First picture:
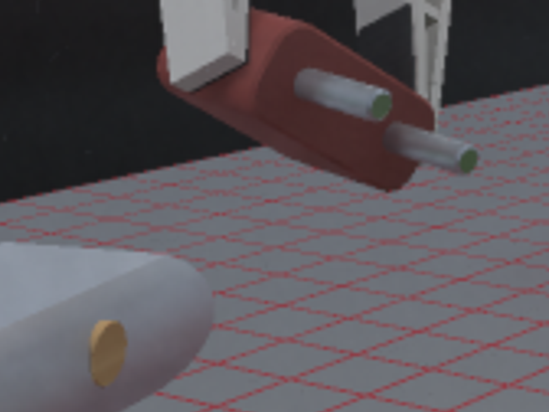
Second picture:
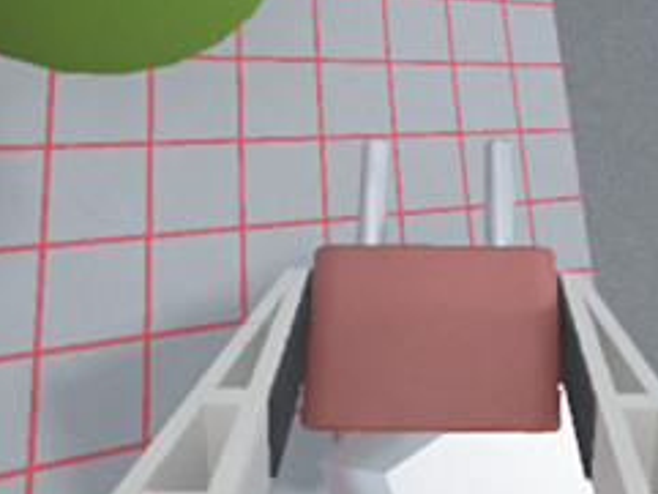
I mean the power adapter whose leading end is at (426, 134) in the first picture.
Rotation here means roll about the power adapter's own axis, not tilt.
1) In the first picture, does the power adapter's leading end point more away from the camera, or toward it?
toward
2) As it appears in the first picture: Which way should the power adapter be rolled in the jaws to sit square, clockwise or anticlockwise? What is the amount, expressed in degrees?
2.7° anticlockwise
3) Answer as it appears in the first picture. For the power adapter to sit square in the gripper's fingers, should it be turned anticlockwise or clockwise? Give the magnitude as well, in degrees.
2.7° anticlockwise
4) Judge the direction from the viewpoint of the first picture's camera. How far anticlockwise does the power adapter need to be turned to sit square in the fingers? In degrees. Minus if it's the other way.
+2.7
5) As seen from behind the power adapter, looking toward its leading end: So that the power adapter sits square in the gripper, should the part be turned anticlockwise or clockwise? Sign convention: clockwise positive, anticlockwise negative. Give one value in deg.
+2.7
